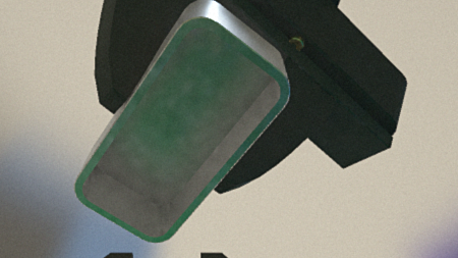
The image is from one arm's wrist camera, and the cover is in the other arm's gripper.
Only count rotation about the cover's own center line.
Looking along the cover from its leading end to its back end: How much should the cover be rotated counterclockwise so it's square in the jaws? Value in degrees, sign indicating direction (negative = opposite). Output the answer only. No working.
-4
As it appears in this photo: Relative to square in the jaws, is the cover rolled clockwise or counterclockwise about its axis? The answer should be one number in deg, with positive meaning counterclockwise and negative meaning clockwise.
4
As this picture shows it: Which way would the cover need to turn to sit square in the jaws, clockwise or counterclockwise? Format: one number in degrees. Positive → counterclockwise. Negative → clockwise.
-4
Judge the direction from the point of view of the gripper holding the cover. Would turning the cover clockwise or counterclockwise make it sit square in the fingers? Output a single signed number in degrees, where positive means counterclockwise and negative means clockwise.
4
